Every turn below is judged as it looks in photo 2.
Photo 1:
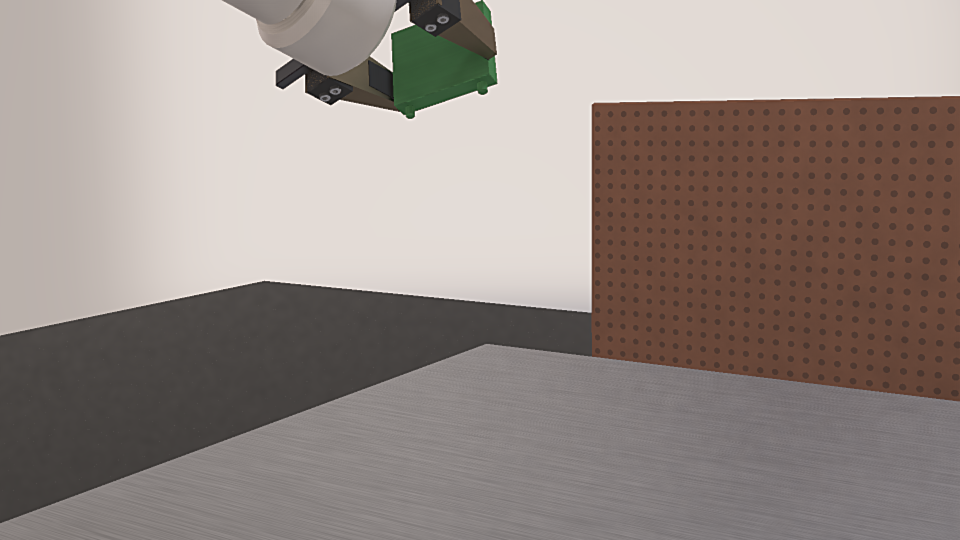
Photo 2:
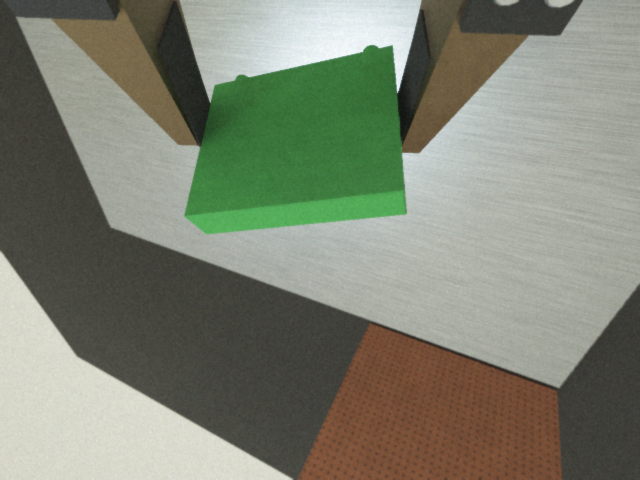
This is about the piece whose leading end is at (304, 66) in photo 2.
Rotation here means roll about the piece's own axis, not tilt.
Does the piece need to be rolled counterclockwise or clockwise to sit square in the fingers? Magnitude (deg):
clockwise, 17 degrees
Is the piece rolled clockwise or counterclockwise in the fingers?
counterclockwise
